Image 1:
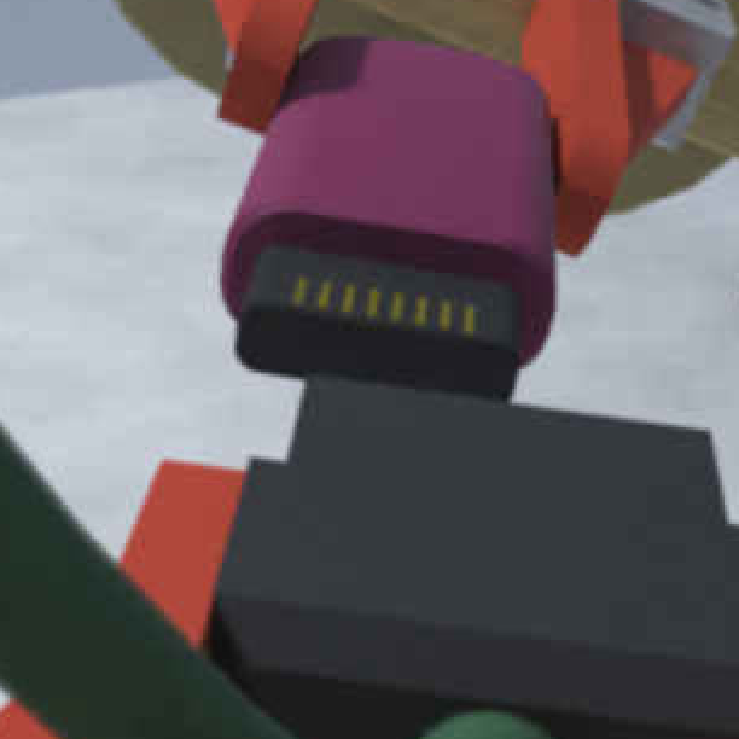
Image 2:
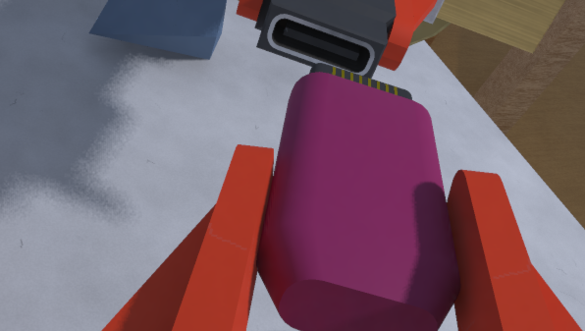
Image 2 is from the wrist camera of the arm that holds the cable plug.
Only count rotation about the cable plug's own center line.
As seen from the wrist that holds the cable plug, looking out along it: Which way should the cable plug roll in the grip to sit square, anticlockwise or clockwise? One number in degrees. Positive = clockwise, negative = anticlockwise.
-12

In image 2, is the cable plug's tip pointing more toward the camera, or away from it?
away
